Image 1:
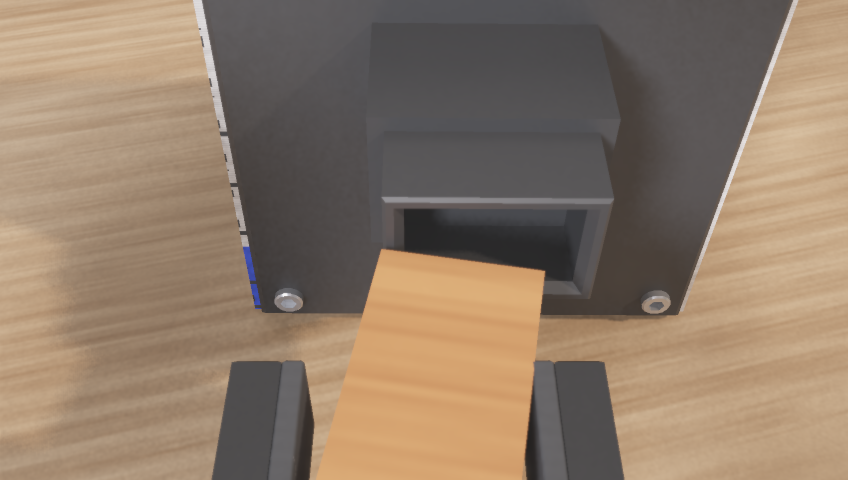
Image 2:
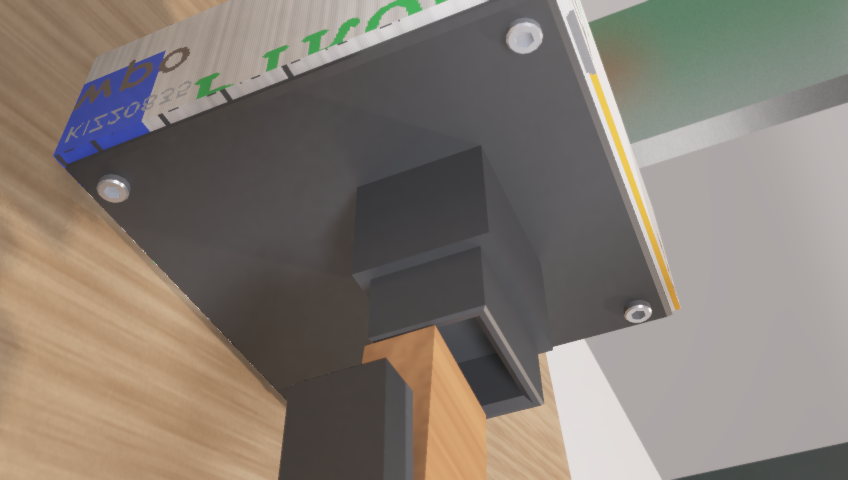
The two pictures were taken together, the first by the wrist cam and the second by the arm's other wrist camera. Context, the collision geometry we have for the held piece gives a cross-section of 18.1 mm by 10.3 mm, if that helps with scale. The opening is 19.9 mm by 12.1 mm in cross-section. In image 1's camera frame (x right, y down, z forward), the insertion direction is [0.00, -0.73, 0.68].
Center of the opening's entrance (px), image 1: (492, 253)
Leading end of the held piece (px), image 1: (461, 285)
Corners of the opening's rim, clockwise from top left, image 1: (403, 215), (589, 216), (573, 288), (404, 287)
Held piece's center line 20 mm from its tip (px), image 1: (432, 437)
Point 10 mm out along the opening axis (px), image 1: (497, 324)
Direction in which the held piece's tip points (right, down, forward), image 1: [0.18, -0.72, 0.68]
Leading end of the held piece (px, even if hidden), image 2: (427, 378)
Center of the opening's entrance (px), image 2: (460, 375)
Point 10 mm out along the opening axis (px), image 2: (463, 436)
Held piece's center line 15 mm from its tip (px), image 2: (421, 463)
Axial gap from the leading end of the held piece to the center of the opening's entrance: 2 mm
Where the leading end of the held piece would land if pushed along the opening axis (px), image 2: (426, 368)
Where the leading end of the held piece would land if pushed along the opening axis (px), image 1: (460, 274)

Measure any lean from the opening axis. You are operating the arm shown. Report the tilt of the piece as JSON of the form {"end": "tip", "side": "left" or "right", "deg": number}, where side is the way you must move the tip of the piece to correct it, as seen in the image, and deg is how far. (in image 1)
{"end": "tip", "side": "left", "deg": 10}

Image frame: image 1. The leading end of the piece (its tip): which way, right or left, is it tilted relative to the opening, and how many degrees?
Right, 10°

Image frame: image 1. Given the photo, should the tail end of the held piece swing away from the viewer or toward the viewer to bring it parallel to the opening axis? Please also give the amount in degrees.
Away, 1°

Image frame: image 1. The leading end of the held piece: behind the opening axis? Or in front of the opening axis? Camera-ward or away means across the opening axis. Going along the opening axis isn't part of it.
Behind

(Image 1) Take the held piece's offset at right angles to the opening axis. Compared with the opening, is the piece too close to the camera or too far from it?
Too far

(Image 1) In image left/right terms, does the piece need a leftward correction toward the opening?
No

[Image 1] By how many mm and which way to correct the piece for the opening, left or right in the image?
4 mm right

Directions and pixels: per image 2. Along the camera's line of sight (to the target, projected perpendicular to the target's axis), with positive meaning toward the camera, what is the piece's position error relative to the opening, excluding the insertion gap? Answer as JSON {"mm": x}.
{"mm": 2}

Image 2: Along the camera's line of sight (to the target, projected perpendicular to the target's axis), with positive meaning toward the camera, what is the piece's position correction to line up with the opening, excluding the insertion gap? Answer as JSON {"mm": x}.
{"mm": -2}
